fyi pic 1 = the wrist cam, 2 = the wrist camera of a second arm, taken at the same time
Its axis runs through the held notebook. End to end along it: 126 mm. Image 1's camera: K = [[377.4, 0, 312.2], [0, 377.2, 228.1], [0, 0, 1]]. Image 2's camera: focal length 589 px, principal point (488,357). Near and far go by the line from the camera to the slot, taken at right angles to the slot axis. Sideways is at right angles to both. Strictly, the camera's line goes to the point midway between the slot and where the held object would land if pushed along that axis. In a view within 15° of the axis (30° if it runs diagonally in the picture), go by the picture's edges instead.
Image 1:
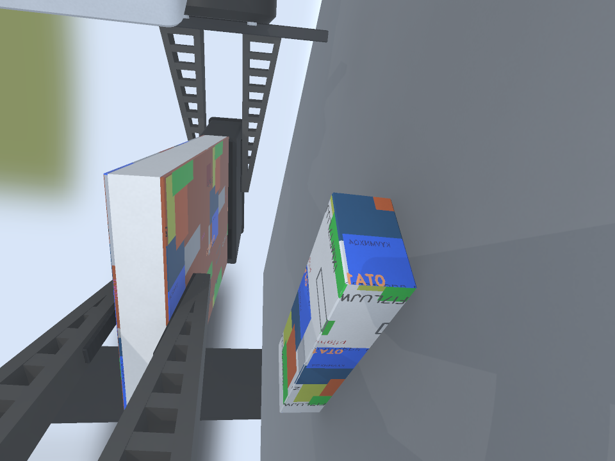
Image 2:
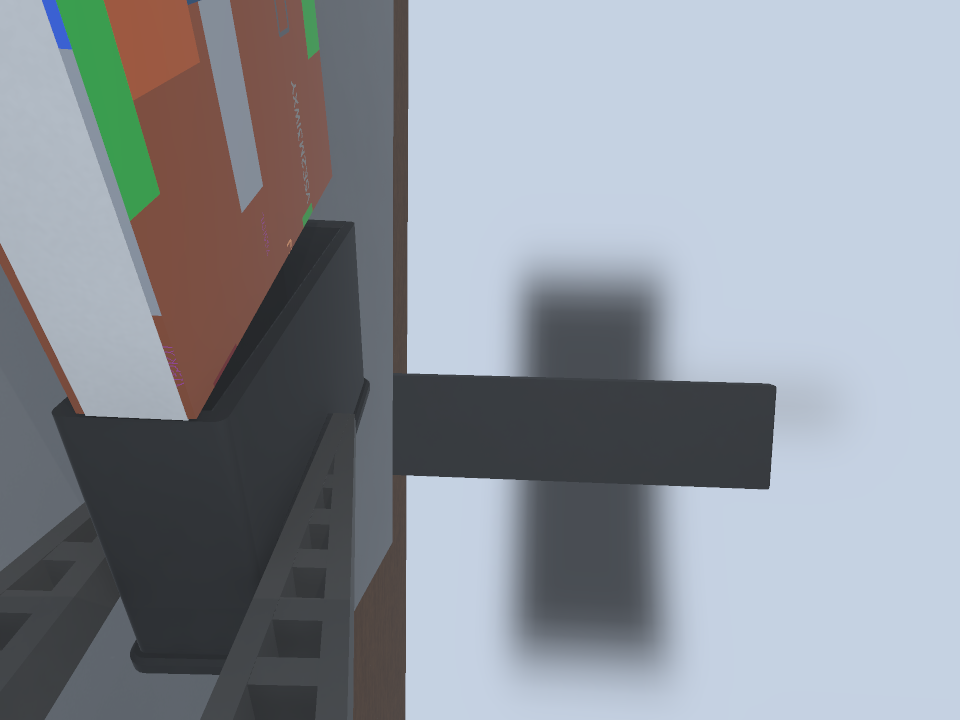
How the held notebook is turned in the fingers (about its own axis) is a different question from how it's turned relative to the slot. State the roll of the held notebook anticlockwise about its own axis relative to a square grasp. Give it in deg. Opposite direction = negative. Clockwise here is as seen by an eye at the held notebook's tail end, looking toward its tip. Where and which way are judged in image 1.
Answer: 0
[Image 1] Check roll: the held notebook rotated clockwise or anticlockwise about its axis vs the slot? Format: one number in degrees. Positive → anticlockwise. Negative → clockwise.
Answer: 0
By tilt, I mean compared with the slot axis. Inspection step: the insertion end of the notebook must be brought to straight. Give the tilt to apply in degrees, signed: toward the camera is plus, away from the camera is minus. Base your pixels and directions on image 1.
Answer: 8°
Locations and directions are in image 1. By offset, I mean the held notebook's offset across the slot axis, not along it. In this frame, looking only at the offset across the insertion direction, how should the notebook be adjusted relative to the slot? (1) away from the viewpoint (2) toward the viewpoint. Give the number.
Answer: 1
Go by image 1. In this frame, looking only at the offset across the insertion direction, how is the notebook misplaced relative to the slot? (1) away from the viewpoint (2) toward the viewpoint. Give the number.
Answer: 2
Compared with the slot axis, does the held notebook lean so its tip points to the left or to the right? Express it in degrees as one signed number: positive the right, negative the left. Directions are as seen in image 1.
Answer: 3
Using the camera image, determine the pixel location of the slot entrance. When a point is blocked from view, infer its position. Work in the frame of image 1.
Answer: (218,205)
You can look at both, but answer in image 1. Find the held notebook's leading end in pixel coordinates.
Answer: (216,202)
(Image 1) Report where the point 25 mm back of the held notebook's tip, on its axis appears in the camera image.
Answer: (208,213)
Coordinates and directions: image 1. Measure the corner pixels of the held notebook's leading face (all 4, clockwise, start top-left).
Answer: (203,134), (228,136), (227,262), (204,261)
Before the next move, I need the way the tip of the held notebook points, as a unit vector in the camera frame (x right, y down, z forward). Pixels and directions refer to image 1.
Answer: [-0.09, -0.31, 0.95]
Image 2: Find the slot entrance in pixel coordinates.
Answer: (254,285)
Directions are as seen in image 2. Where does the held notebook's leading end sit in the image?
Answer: (243,259)
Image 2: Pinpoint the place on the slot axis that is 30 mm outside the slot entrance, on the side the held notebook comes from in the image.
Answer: (226,102)
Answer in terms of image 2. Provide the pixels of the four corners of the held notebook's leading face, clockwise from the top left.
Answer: (268,173), (332,177), (196,420), (76,415)
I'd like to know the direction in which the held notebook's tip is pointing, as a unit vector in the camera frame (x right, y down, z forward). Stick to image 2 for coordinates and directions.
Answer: [-0.06, 0.79, 0.62]
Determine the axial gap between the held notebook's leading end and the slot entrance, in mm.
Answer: 6.4
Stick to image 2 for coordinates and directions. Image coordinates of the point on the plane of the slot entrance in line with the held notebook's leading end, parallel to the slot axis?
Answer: (249,295)
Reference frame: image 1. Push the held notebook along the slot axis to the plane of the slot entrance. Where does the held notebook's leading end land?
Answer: (217,198)
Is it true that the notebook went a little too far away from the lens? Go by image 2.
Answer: No
